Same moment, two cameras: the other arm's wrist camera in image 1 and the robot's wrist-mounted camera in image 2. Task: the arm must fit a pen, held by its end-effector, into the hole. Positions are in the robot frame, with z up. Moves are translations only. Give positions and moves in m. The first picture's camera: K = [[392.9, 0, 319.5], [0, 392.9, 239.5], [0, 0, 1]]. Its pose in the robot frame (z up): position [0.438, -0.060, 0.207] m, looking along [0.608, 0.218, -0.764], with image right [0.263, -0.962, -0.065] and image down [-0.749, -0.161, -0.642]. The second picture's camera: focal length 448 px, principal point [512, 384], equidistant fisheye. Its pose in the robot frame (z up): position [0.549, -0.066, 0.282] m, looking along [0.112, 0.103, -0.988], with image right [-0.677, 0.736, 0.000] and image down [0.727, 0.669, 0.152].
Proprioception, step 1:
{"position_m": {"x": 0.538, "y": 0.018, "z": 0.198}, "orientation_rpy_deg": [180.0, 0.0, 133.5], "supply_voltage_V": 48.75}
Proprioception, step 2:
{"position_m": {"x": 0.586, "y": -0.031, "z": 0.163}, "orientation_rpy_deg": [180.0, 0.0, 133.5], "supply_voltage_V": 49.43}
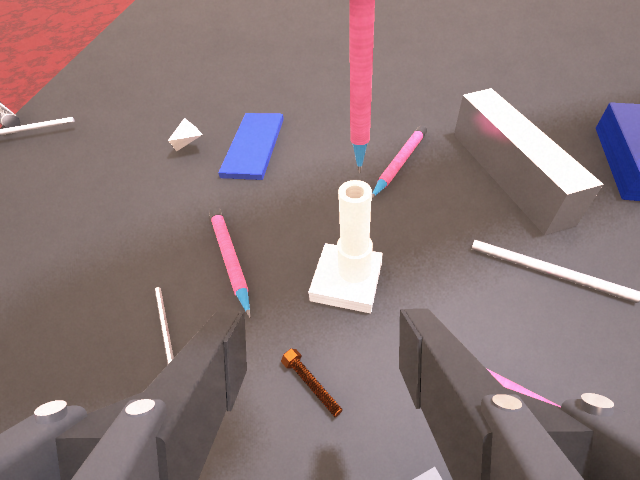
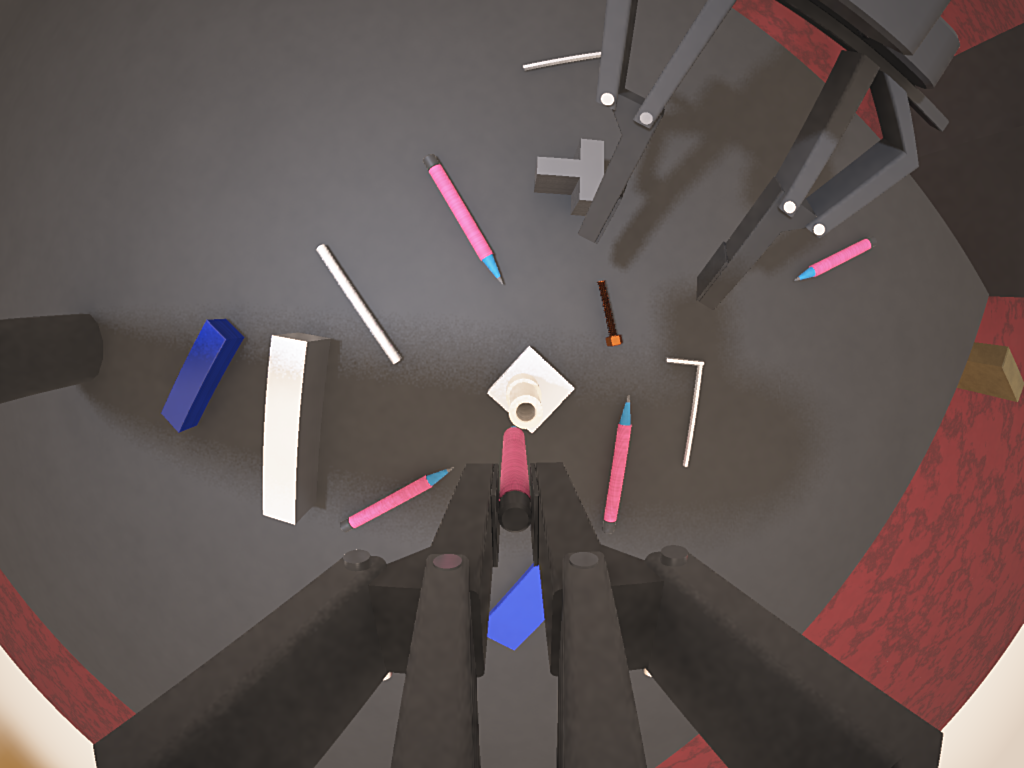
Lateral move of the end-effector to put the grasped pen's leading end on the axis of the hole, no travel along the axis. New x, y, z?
{"x": 0.578, "y": -0.030, "z": 0.163}
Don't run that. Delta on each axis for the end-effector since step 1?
{"x": 0.048, "y": -0.049, "z": -0.035}
